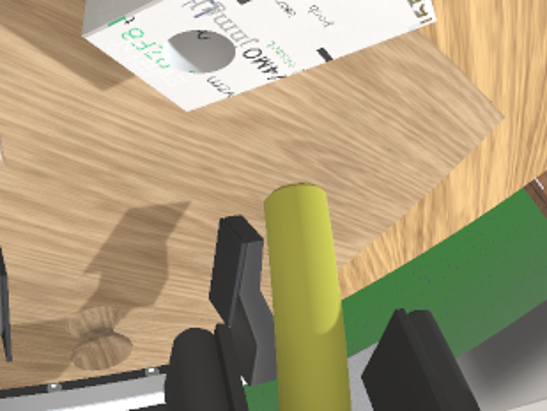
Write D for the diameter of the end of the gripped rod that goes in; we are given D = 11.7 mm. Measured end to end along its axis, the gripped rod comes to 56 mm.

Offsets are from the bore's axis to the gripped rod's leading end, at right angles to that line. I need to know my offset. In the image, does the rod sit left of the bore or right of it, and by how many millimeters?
Right of it, 17 mm
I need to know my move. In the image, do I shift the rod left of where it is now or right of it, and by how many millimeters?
Left of it, 17 mm
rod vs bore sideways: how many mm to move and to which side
17 mm, left
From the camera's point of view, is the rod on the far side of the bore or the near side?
The far side
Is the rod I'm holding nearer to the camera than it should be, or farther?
It's farther than it should be.
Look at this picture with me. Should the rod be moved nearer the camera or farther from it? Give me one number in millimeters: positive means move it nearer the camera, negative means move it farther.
+8 mm
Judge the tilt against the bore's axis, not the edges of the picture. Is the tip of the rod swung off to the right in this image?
No.
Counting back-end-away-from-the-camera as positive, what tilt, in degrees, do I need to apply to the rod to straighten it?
4 degrees
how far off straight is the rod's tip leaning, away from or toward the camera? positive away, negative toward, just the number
+4°
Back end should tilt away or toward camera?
away
